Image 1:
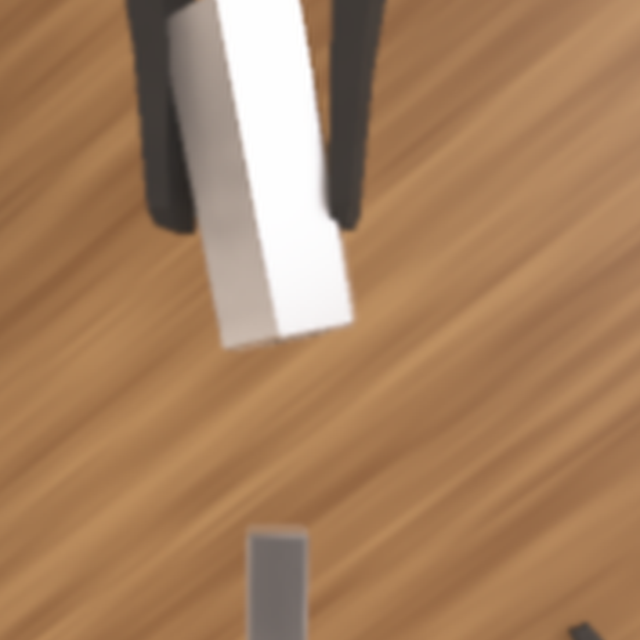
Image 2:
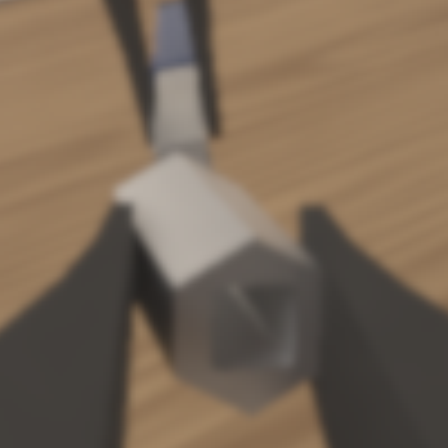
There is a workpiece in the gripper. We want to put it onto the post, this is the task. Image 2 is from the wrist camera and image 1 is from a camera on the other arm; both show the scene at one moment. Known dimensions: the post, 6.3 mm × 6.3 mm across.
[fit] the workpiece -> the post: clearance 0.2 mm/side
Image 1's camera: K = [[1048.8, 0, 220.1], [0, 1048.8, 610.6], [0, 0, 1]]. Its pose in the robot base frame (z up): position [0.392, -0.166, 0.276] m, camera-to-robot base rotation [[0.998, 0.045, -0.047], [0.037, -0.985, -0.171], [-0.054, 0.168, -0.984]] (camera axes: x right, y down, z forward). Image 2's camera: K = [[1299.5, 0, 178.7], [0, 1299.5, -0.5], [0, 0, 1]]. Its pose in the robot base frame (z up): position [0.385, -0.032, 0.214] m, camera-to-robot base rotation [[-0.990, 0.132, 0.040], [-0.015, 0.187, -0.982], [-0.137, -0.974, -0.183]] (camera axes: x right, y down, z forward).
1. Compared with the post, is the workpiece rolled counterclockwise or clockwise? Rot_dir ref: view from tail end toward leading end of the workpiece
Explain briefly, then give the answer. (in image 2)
Across its leading end, its midline runs from x=112, y=225 to x=235, y=219
Matched to the post, that would run from x=114, y=237 to x=234, y=208
So it's rolled about 11° clockwise
Answer: clockwise
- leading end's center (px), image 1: x=292, y=338
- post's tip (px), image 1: x=276, y=528
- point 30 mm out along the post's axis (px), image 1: x=280, y=221
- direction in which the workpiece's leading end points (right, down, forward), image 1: [0.20, 0.96, 0.20]
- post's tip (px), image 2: x=184, y=170
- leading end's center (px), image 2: x=174, y=222
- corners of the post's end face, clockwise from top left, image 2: x=156, y=151, x=203, y=143, x=212, y=189, x=165, y=197
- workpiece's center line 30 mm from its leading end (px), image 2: x=253, y=327
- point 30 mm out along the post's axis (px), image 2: x=188, y=245
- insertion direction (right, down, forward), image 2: [-0.01, -0.10, 0.99]
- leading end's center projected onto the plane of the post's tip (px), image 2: x=174, y=177
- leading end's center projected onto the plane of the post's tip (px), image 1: x=289, y=527
